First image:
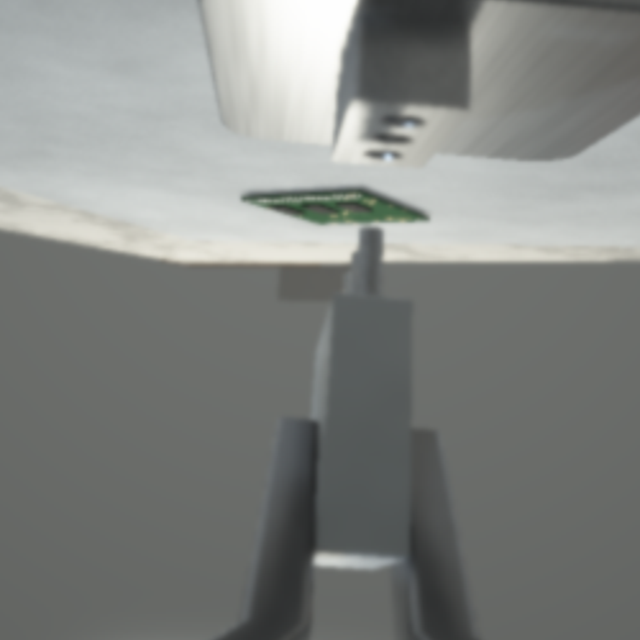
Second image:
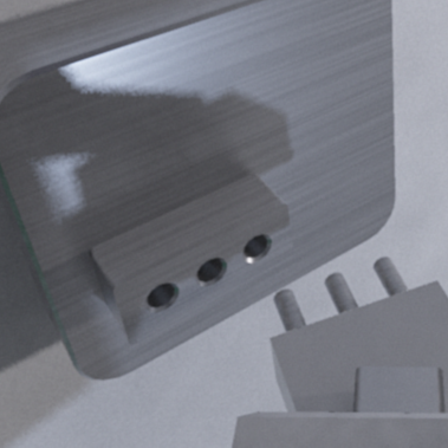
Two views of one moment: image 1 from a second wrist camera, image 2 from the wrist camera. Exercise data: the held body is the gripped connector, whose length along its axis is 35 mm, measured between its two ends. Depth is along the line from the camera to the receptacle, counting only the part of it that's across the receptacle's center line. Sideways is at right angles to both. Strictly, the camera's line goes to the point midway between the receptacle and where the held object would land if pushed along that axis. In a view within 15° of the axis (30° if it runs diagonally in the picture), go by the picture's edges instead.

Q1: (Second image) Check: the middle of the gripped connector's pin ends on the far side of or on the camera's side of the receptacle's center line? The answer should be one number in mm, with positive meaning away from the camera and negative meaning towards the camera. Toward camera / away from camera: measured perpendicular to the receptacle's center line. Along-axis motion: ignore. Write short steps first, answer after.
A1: The second image: tip at (333, 280), receptacle at (211, 272)
The first image: tip at (363, 254), receptacle at (391, 139)
Let g be the gap along the axis, d the offset away from the second image's camera, and s the offset to the right in the second image
s ≈ 12.9 mm
In the second image it looks 12.6 mm out along the axis: 0.74 g + 0.67 d - 0.05 s = 12.6
In the first image it looks -3.1 mm across the axis (right is positive): -0.97 d + 0.24 s = -3.1
Solving: g = 12.1 mm, d = 6.4 mm
So: 6.4

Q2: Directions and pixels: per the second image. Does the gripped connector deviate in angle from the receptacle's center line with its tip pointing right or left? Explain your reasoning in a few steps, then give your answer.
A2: Tip at (333, 280)
10 mm back along its center line: (358, 329)
If it were straight, that would be at (373, 321)
The difference has a component of 17.2 px left
At about 7.17 px/mm, that's 17.2 / 7.17 = 2.4 mm
Its tail end leans asin(2.4 / 10) = 14° that way, so its tip points right
So: right

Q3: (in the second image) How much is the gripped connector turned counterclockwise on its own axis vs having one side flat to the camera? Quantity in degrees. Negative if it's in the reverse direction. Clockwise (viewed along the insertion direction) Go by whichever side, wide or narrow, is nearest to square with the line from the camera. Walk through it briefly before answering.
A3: Across its tip, its midline runs from (274, 299) to (390, 261)
Square to the camera, that would run from (277, 309) to (388, 251)
So it's rolled about 15° clockwise
So: -15
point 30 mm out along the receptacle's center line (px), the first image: (379, 406)
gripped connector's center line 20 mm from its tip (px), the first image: (355, 413)
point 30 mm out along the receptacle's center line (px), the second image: (320, 411)
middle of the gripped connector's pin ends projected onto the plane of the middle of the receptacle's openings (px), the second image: (291, 236)
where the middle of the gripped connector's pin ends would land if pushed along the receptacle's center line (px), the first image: (368, 164)

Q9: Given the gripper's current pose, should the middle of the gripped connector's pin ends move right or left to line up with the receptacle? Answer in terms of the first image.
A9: right

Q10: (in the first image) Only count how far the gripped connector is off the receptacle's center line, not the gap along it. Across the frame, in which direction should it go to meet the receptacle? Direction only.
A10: right

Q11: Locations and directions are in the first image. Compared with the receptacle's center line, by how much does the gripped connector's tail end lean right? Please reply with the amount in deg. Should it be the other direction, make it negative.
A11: 1
